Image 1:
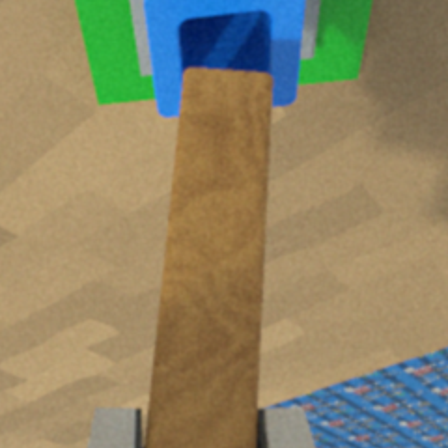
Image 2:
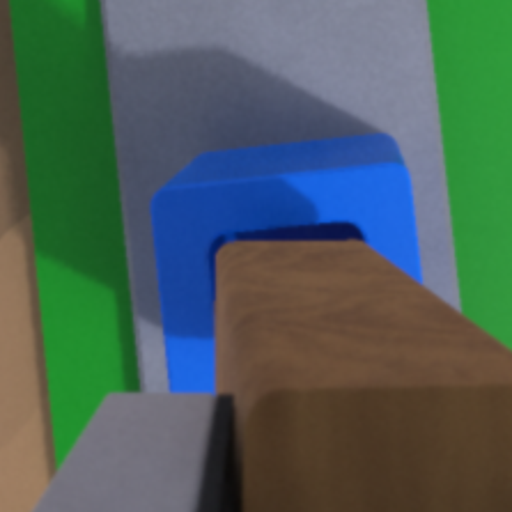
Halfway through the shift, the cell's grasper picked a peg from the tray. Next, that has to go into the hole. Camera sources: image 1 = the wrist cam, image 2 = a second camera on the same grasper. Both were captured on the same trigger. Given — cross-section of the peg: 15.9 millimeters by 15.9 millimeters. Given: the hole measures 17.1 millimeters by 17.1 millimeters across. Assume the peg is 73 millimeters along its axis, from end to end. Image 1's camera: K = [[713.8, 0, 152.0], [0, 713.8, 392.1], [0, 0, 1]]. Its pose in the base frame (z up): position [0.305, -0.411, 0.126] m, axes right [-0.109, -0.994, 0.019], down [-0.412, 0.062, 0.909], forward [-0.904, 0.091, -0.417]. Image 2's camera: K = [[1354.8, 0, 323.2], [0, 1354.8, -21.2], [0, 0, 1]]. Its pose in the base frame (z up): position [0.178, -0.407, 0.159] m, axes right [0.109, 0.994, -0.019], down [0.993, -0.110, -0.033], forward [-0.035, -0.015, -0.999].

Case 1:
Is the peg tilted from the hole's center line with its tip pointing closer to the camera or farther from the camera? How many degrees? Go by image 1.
3° closer
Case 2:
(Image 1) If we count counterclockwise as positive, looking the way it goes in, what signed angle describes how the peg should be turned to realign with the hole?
6°
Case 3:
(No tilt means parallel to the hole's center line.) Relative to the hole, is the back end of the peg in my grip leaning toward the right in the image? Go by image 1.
No
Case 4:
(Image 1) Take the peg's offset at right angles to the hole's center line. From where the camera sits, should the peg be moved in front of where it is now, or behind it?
in front
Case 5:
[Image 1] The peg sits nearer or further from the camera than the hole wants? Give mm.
Further, 0.7 mm.
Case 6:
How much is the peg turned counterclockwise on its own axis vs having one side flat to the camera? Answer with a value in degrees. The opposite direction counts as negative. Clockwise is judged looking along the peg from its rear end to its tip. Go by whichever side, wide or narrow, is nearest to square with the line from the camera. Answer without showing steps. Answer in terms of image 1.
-2
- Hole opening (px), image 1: (225,55)
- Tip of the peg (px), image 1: (224,103)
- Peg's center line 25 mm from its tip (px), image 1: (216,218)
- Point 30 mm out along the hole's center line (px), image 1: (236,179)
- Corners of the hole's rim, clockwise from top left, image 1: (177,20), (272,10), (269,87), (183,95)
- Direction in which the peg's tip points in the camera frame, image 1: [0.10, -0.93, 0.35]
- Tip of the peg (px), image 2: (295,321)
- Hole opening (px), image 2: (292,306)
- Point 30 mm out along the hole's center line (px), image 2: (277,379)
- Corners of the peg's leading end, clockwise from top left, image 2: (215,241), (373,240), (374,402), (214,405)
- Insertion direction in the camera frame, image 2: [0.02, 0.03, 1.00]
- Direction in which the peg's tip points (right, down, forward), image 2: [-0.10, 0.10, 0.99]
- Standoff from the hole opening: 11.4 mm
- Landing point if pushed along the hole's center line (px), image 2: (299,298)
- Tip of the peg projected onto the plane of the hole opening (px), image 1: (221,59)
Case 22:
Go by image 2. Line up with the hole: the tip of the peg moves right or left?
Left
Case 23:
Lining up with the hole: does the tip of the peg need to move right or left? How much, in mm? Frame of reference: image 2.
0.8 mm left
